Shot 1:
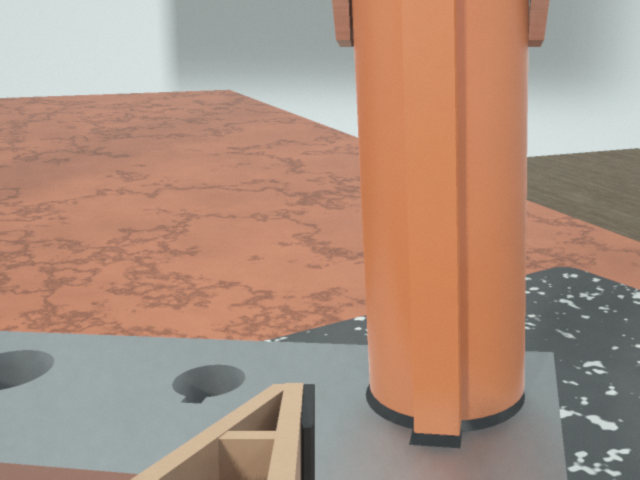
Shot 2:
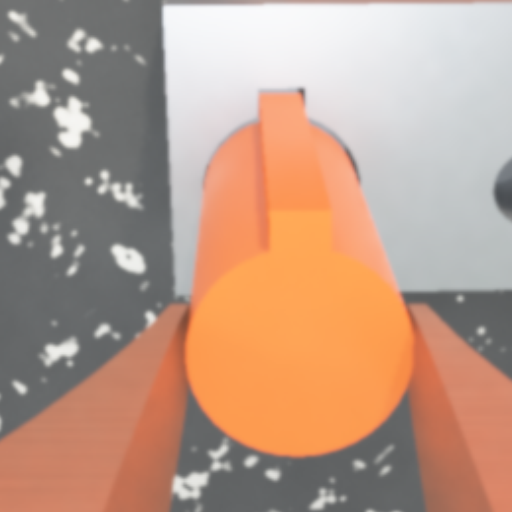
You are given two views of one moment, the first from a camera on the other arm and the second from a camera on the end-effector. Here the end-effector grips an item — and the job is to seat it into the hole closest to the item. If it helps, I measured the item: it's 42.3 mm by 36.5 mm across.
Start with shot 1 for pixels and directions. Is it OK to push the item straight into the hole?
Yes. It's lined up and straight, so guide it straight in.
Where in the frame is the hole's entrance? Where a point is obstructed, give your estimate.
[444, 392]
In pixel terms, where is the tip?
[445, 383]
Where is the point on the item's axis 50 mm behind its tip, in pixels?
[442, 178]
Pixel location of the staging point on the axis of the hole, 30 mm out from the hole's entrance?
[441, 274]
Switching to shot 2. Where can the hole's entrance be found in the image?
[281, 192]
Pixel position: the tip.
[280, 195]
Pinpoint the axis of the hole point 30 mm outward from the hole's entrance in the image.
[287, 230]
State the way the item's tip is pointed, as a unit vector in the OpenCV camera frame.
[-0.03, -0.38, 0.93]
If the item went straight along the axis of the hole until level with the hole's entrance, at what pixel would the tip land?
[280, 192]
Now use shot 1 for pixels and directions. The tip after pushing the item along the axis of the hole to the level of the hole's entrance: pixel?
[446, 392]
